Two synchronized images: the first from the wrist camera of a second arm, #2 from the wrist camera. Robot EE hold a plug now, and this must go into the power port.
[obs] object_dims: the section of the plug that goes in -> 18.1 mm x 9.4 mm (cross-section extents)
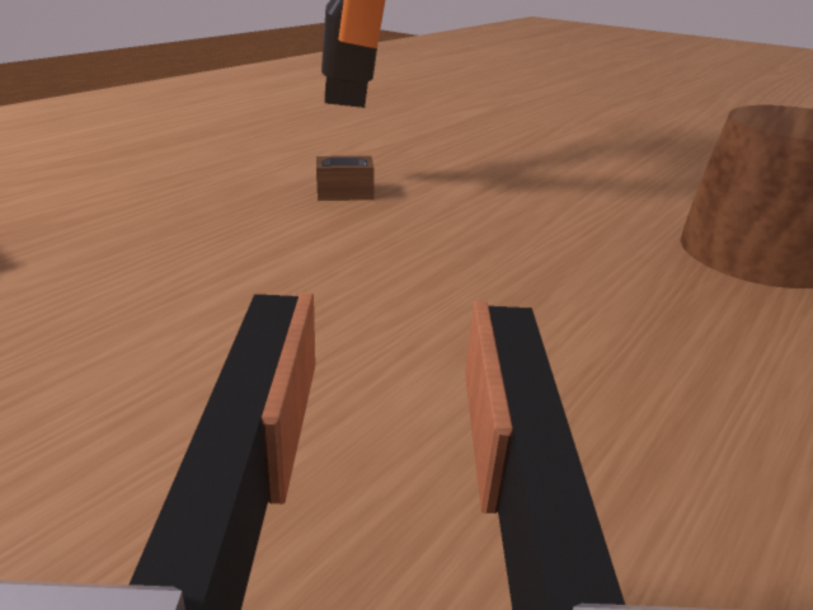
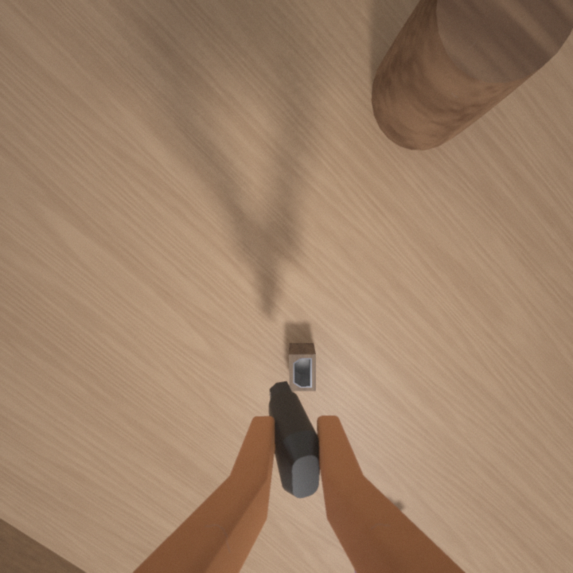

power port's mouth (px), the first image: (344, 161)
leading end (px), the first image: (344, 100)
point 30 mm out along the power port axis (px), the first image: (342, 93)
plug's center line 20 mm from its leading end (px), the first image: (348, 57)
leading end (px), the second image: (278, 398)
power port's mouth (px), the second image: (302, 373)
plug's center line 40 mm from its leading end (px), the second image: (301, 463)
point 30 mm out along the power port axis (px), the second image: (304, 408)
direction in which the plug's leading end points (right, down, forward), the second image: [-0.26, -0.06, 0.96]
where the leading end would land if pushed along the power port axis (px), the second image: (281, 372)
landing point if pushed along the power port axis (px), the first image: (345, 152)

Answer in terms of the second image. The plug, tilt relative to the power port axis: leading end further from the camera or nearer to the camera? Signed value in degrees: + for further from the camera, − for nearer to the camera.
+7

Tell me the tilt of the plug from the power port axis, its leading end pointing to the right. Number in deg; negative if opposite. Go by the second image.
-15

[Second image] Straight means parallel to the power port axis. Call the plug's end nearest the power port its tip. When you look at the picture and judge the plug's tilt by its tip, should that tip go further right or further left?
The tip should go further right.

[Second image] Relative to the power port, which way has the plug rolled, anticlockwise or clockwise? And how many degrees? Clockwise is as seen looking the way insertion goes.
0 degrees

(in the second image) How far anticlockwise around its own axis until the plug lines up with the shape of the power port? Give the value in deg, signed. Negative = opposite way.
0

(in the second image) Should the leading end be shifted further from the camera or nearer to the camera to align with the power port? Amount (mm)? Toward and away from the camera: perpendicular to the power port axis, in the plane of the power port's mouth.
further, 0.6 mm

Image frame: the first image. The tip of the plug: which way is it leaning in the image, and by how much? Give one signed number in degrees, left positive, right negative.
7°

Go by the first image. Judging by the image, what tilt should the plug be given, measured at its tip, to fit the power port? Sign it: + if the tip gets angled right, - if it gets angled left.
7°

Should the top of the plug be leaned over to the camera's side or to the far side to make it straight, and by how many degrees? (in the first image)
To the far side, 15 degrees.

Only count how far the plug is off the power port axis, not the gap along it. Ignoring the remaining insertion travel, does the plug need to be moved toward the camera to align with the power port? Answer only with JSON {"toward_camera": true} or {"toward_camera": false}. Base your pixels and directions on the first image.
{"toward_camera": true}
